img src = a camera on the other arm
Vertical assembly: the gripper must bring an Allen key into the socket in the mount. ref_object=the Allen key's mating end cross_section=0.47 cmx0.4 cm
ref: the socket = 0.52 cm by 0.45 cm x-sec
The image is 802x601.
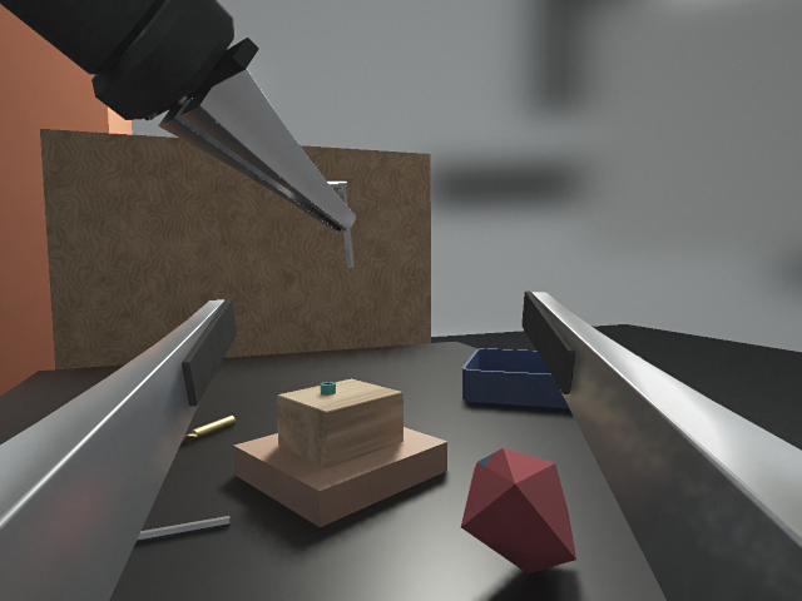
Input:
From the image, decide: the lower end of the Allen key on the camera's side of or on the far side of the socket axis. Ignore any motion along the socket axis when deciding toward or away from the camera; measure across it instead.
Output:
far side
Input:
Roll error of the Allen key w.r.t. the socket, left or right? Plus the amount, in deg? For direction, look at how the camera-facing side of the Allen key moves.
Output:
Hard to tell from this view: somewhere between 10° left and 63° right. A closer look or another angle would help.
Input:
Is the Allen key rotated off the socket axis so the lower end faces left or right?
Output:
right
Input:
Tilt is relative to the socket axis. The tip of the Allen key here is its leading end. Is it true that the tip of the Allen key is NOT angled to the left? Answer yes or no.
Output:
yes
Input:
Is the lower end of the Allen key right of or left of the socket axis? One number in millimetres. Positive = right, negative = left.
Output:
14.2
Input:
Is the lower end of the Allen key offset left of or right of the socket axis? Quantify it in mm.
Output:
14.2 mm right
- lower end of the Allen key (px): (350, 267)
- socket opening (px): (328, 383)
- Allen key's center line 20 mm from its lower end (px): (347, 233)
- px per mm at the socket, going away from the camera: 0.4
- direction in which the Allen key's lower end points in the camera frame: [0.09, 0.99, 0.14]
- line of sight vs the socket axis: 76°
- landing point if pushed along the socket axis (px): (352, 378)
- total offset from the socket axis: 18.0 mm
